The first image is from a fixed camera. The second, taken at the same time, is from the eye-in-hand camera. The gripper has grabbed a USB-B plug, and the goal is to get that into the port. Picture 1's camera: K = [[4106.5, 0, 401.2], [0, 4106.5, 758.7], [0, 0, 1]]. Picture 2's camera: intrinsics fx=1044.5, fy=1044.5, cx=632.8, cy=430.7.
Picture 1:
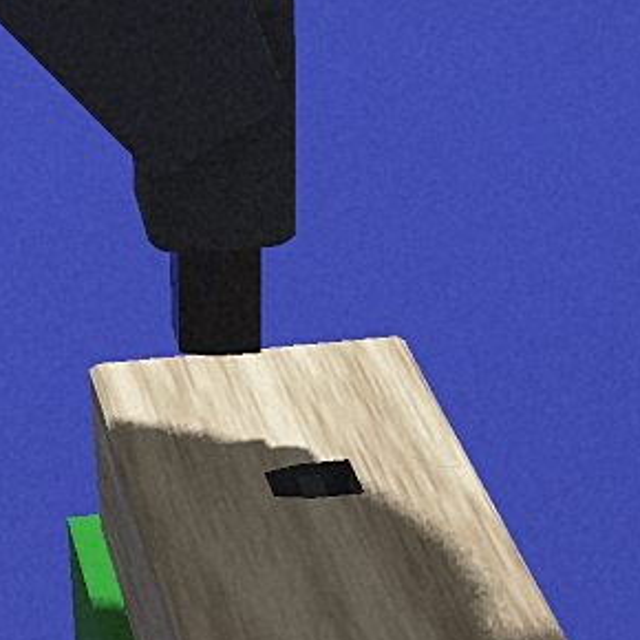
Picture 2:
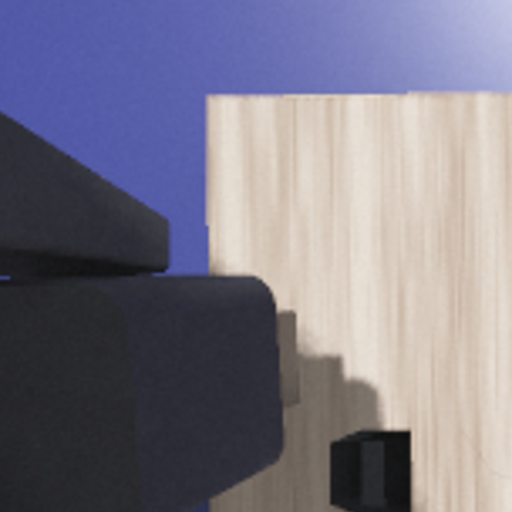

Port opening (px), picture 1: [312, 480]
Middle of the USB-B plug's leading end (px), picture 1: [215, 337]
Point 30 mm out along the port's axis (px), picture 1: [297, 155]
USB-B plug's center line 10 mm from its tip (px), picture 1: [214, 236]
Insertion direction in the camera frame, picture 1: [0.03, 0.90, 0.43]
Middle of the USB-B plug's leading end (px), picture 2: [257, 356]
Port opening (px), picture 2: [371, 473]
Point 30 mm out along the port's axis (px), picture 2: [239, 504]
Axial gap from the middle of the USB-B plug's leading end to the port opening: 10.4 mm
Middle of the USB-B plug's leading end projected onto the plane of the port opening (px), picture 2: [301, 361]
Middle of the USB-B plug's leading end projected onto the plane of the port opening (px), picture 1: [221, 445]
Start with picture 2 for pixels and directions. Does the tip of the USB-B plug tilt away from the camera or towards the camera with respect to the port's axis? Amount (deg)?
1° away
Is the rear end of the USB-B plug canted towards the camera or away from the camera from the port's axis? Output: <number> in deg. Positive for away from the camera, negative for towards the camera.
-1
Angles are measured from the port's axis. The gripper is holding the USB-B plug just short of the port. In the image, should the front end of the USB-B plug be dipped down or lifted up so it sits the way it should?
down
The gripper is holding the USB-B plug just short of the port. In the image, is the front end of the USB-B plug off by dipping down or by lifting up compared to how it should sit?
up
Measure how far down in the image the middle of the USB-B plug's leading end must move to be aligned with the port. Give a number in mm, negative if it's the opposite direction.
11.2
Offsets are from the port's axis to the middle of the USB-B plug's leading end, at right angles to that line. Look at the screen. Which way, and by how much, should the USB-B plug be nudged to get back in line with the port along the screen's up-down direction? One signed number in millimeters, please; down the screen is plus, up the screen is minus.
+11.2 mm
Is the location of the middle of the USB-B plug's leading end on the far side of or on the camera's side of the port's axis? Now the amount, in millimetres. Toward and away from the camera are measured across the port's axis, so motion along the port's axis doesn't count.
6.2 mm to the far side
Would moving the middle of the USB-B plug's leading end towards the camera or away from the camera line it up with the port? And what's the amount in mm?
6.2 mm towards
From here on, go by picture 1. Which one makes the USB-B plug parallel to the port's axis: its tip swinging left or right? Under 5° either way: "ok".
ok
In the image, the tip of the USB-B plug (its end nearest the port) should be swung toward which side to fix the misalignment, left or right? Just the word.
right
